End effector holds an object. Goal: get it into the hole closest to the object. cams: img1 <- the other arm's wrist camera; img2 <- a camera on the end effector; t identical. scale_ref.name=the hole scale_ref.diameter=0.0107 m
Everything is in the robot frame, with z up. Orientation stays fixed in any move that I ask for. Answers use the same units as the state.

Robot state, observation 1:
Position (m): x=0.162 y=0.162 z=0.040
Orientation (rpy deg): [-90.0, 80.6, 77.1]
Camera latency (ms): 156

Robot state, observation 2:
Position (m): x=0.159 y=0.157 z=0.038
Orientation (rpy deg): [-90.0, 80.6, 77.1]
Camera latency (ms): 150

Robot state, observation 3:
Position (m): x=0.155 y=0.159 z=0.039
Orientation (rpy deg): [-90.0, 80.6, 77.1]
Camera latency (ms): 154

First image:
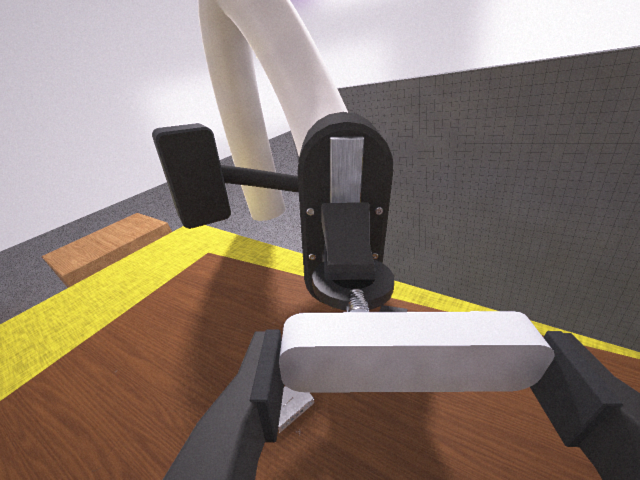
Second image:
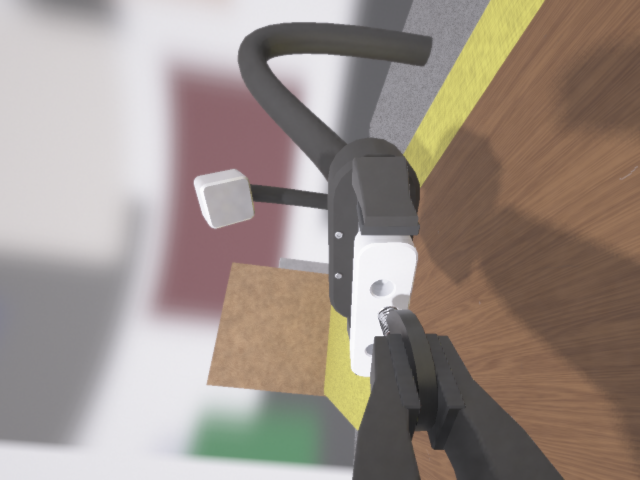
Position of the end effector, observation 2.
x=0.159 y=0.157 z=0.038

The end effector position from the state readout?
x=0.155 y=0.159 z=0.039

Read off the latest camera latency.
154 ms

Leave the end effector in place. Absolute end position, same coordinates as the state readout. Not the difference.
x=0.155 y=0.159 z=0.039
